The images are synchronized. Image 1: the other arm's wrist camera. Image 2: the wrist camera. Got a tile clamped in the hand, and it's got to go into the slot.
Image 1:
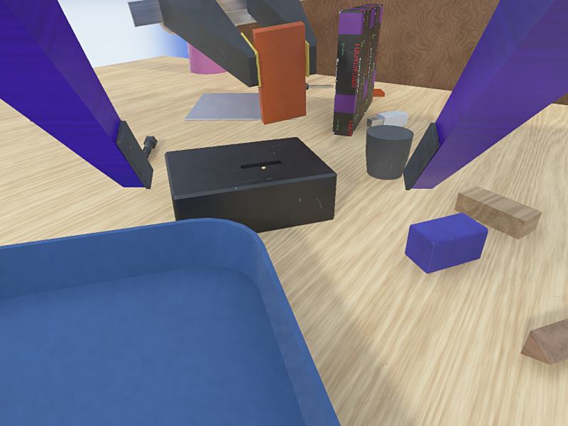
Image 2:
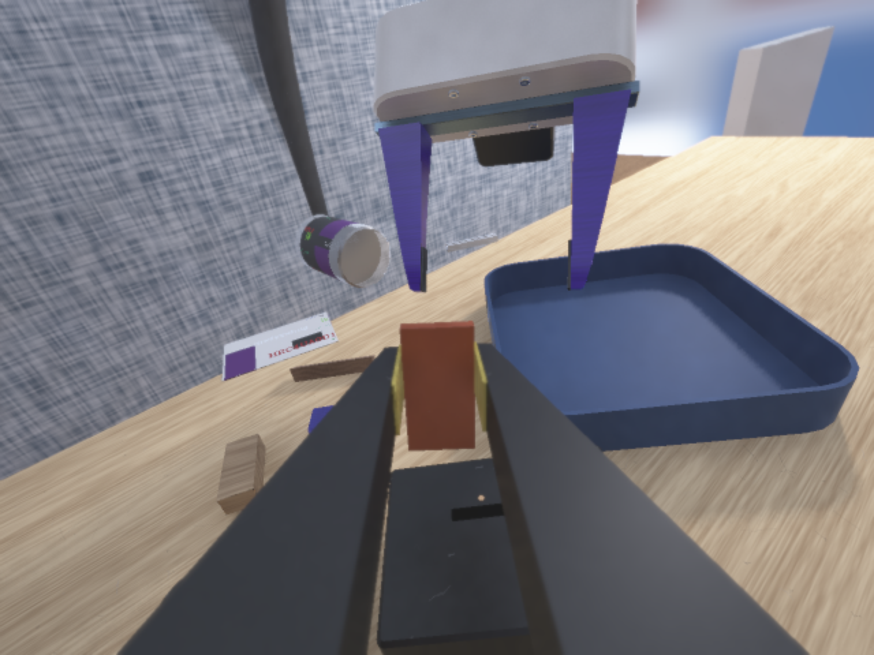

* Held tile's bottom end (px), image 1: [284, 118]
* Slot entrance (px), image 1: [261, 164]
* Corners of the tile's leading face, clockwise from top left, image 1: [261, 120], [303, 111], [306, 115], [264, 125]
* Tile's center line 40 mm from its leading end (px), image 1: [279, 37]
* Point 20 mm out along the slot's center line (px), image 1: [259, 129]
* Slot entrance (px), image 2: [483, 511]
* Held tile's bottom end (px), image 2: [441, 446]
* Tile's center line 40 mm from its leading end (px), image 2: [437, 338]
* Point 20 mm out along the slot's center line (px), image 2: [477, 476]
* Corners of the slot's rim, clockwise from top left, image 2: [451, 508], [513, 501], [516, 514], [451, 521]
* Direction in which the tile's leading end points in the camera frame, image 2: [0.04, 0.94, 0.35]
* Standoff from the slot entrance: 27.4 mm
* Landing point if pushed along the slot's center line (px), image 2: [452, 495]
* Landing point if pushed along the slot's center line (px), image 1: [284, 167]
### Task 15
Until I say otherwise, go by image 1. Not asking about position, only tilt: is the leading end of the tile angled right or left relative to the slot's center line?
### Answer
Right
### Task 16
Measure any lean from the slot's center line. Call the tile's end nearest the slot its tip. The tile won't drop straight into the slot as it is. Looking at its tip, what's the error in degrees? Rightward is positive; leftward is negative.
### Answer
+3°
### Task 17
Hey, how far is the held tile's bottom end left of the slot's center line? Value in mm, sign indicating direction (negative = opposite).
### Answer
-12.7
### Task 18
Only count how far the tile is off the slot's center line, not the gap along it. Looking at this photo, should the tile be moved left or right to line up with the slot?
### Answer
It should be moved left.
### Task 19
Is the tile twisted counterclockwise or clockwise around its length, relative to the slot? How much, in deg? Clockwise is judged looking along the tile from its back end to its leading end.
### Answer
0 degrees
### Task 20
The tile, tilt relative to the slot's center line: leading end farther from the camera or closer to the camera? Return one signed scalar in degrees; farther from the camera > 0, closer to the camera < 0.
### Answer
13
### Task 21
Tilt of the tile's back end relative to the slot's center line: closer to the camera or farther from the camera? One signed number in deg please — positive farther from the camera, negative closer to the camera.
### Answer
-13
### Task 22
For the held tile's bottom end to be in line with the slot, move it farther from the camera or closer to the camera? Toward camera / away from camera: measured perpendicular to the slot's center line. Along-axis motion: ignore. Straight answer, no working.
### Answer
Farther
